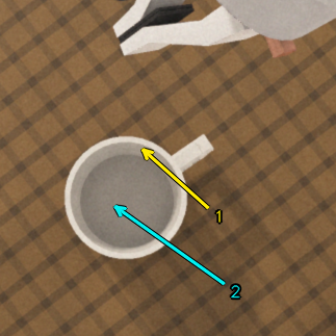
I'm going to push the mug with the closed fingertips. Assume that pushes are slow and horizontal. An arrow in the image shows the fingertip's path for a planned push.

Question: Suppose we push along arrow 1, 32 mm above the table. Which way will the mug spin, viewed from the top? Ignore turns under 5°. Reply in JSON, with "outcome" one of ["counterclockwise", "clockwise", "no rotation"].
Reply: {"outcome": "counterclockwise"}
